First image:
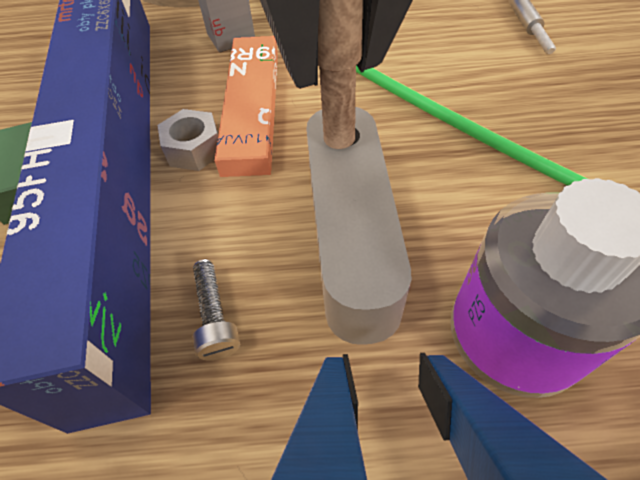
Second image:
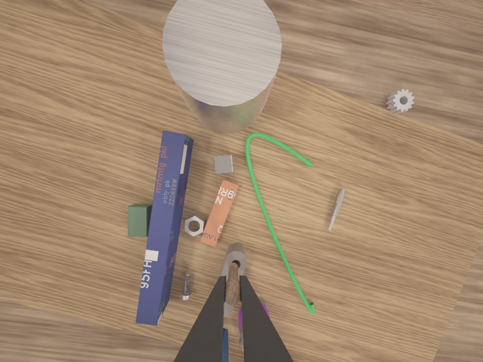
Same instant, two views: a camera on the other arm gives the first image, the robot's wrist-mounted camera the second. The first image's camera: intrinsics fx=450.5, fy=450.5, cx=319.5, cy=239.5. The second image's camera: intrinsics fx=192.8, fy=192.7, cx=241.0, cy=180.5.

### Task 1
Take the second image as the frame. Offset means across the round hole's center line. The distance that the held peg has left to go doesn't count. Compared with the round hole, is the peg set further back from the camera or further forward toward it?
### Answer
Further back

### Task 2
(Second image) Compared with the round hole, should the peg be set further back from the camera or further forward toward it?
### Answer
Further forward

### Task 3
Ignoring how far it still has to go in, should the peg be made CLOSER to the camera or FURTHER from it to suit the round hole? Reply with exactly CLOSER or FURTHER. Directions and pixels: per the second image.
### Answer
CLOSER

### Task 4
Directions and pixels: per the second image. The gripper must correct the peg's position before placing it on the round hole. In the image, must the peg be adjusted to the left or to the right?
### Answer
To the right
